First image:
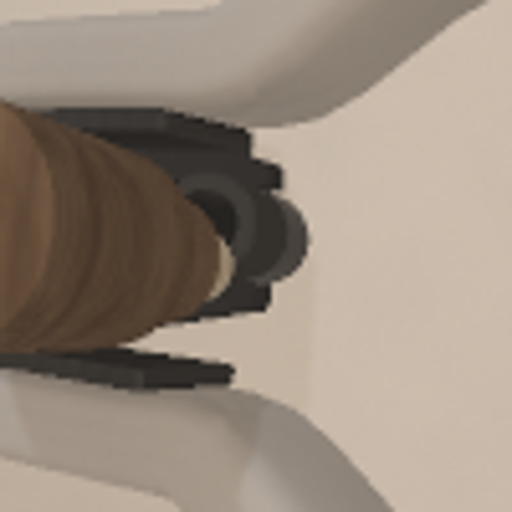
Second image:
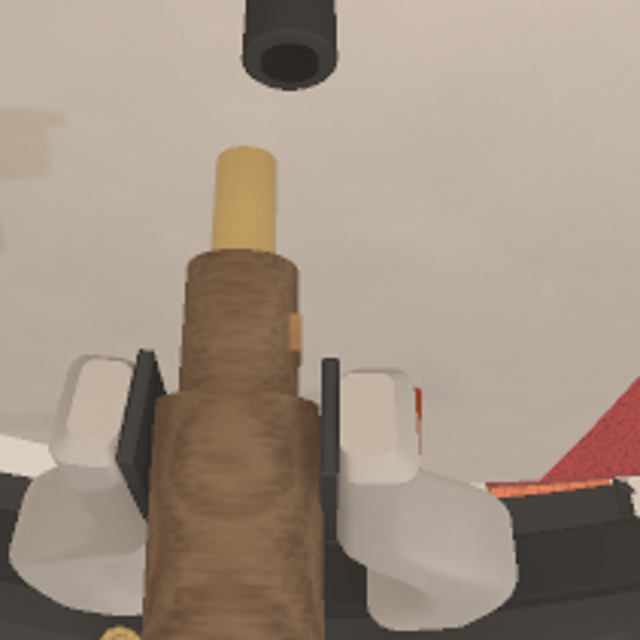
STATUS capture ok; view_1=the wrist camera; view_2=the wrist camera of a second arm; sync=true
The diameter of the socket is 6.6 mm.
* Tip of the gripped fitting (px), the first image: x=199, y=265
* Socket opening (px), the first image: x=205, y=223
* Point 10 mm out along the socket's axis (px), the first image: x=171, y=214
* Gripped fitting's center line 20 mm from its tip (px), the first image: x=124, y=252
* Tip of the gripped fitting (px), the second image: x=246, y=161
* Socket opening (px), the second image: x=289, y=63
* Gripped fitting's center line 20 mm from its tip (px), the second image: x=239, y=351
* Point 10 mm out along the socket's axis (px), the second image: x=288, y=142
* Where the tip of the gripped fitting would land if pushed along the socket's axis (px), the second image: x=251, y=82
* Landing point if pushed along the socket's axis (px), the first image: x=231, y=270

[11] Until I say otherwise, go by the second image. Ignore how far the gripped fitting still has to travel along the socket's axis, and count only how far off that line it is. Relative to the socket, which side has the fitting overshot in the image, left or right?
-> Left

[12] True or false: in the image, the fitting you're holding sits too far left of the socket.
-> True

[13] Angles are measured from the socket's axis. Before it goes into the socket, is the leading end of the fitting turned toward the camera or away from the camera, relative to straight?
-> toward

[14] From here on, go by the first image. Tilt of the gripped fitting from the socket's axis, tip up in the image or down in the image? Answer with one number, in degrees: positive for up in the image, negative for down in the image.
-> -0.5
